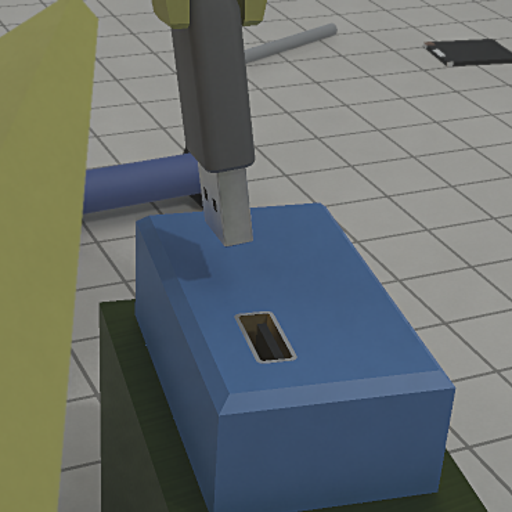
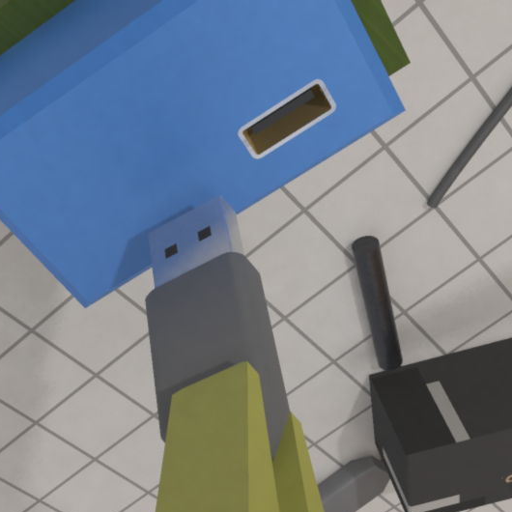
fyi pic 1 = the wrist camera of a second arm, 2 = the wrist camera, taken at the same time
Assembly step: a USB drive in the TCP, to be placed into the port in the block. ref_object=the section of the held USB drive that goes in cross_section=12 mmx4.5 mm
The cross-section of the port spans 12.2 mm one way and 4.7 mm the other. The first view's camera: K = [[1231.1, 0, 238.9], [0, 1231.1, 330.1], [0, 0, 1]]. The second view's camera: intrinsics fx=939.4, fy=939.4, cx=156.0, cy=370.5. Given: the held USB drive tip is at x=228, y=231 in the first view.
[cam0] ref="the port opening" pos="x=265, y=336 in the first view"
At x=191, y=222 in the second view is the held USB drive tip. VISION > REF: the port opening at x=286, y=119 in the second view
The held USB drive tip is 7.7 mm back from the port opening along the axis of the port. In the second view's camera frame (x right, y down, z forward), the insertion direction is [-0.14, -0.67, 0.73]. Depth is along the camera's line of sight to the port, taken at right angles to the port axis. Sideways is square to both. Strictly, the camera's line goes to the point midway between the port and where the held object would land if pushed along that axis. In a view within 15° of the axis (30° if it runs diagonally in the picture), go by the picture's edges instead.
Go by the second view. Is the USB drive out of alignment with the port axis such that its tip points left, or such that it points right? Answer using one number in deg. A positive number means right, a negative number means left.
+6
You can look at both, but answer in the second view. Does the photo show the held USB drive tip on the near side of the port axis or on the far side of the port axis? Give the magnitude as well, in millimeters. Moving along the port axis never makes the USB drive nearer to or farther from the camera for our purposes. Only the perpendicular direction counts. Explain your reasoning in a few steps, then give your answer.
The second view: tip at x=191, y=222, port at x=286, y=119
The first view: tip at x=228, y=231, port at x=265, y=336
Let g be the gap along the axis, d the offset away from the second view's camera, and s the offset to the right in the second view
s ≈ -17.6 mm
In the second view it looks 5.8 mm out along the axis: 0.52 g + 0.85 d + 0.1 s = 5.8
In the first view it looks 15.5 mm out along the axis: 0.85 g - 0.07 d - 0.53 s = 15.5
Solving: g = 7.6 mm, d = 4.2 mm
Answer: 4.2 mm to the far side
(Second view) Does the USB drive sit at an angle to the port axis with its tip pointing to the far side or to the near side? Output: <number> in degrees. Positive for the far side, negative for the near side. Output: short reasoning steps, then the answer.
If it were straight, the USB drive would be seen about 35° from end-on
It's seen about 44° from end-on
Its rear end leans 44 - 35 = 9° to the far side, so its tip points to the near side
Answer: -9
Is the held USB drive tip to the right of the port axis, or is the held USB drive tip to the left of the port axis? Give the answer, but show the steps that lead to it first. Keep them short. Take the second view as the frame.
Tip at x=191, y=222, port at x=286, y=119
Gap along the axis ≈ 7.7 mm
Pushed straight in, it lands at x=182, y=193
Its miss has a component of 124.5 px left
Scale that way ≈ 7.09 px/mm
Offset = 124.5 / 7.09 = 17.6 mm
Answer: left
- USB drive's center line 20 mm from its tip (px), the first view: x=214, y=103
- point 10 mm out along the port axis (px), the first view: x=269, y=276
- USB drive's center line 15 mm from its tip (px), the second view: x=204, y=302
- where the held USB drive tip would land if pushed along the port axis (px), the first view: x=226, y=276
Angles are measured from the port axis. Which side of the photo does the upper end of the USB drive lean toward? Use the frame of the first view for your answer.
The left.
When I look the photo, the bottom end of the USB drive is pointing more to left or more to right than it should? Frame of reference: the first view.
right
